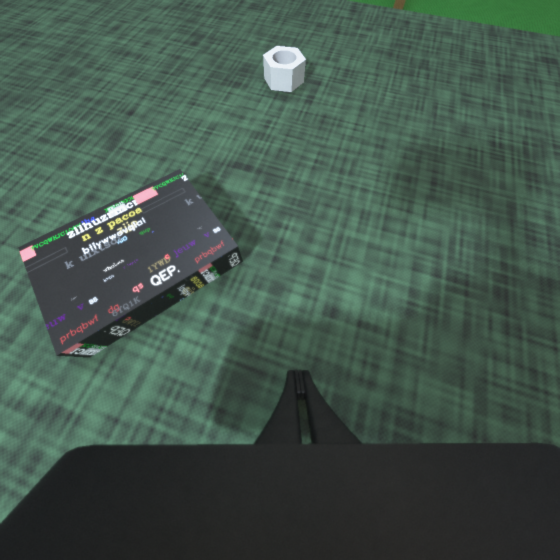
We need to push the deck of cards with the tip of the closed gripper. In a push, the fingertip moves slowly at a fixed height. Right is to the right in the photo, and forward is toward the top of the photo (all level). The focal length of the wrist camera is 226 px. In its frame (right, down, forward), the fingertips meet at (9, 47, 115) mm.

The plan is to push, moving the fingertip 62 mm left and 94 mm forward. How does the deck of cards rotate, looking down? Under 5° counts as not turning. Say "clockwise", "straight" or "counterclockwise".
counterclockwise

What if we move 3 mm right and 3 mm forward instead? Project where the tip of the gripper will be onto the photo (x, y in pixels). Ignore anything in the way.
(303, 366)
